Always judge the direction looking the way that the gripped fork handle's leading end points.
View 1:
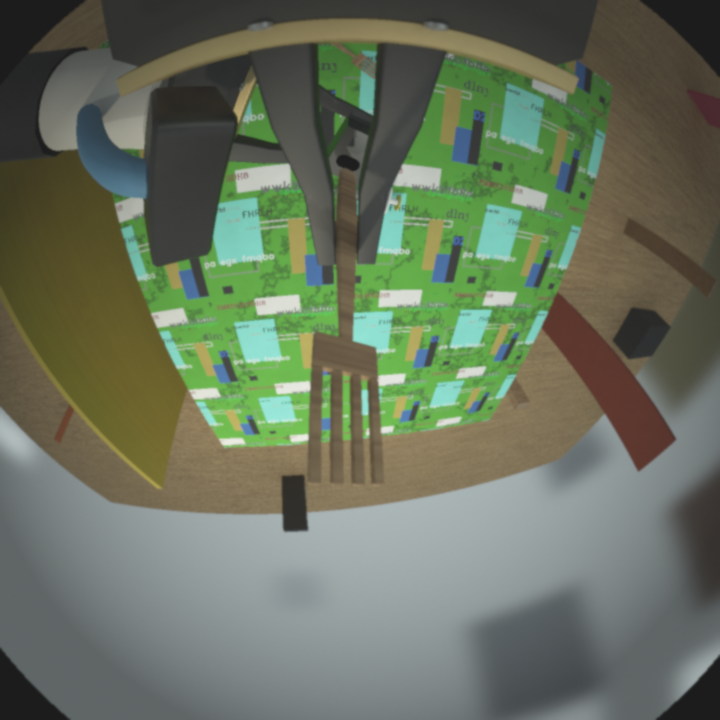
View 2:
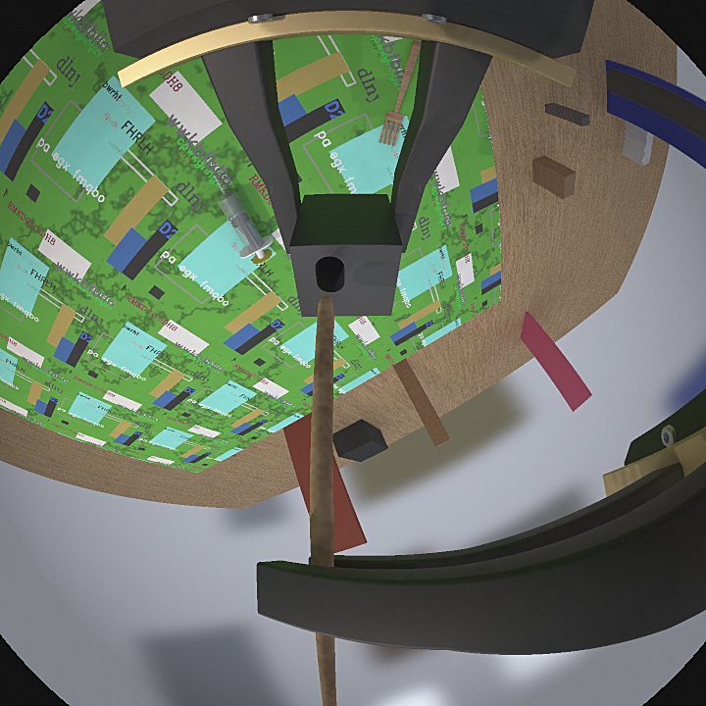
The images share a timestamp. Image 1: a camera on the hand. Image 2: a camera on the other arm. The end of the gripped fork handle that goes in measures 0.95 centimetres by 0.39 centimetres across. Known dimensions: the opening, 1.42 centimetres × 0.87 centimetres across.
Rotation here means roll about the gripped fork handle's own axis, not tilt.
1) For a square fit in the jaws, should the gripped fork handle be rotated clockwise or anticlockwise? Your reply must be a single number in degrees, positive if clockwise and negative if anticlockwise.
-28

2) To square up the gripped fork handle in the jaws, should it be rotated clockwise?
no

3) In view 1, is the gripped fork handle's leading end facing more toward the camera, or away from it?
away
